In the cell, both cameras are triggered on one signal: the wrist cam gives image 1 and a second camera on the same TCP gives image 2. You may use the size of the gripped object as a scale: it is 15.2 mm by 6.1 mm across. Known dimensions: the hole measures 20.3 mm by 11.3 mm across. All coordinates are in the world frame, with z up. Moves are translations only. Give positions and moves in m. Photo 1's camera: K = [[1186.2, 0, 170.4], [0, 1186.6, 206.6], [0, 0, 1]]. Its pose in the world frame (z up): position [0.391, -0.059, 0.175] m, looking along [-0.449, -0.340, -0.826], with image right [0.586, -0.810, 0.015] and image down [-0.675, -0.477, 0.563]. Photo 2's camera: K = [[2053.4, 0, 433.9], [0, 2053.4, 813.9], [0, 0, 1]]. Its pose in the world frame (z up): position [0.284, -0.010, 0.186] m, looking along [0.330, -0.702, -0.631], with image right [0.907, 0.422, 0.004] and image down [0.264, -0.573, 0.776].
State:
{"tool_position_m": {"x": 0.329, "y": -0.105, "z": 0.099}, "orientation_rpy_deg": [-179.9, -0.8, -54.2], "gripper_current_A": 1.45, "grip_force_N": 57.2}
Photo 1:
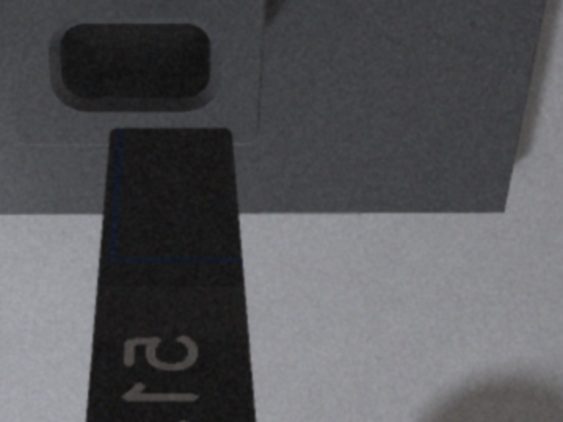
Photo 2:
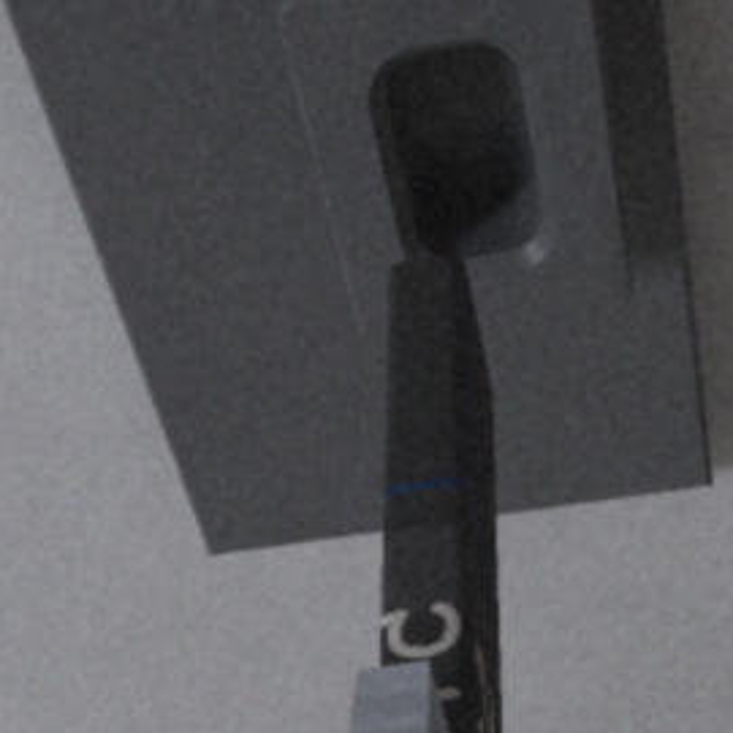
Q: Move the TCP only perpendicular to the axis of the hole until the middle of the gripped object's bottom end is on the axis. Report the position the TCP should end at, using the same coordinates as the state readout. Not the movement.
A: {"x": 0.329, "y": -0.100, "z": 0.099}
